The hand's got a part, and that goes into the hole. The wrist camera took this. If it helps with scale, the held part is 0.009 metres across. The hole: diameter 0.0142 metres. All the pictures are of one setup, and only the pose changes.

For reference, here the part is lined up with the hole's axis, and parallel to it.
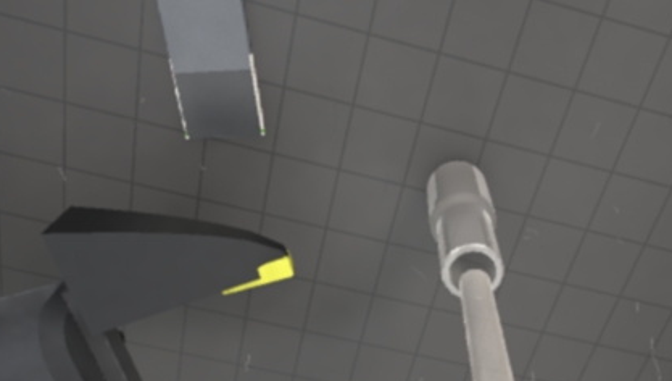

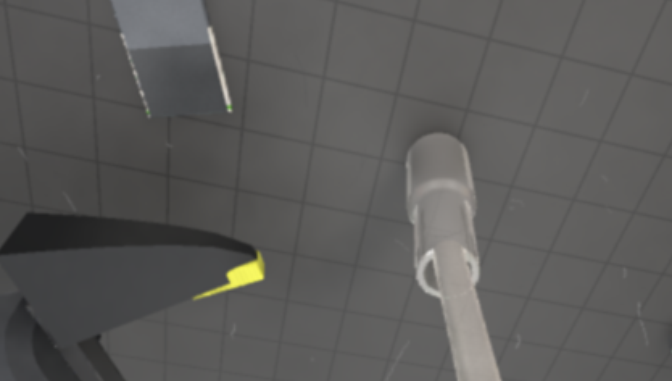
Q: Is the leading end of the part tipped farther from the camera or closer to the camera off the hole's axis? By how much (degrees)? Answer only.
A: Farther, 3 deg

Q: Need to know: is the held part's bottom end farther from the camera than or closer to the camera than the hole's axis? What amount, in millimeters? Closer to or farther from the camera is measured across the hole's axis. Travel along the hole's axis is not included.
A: Closer, 7 mm
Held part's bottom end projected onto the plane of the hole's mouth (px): (448, 252)

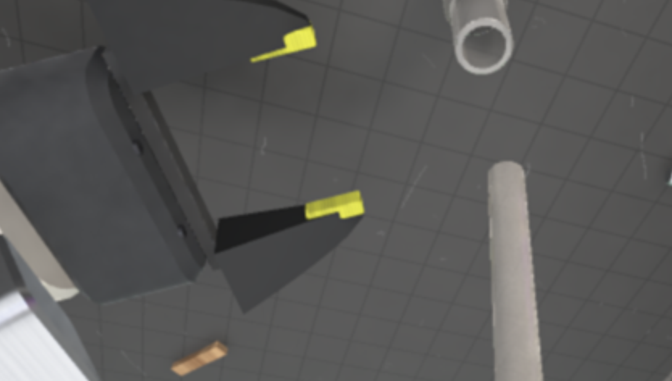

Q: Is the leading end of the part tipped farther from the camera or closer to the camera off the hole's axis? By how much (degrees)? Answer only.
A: Closer, 6 deg

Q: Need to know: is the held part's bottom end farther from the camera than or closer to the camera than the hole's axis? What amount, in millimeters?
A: Farther, 5 mm
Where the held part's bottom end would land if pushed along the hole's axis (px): (484, 61)
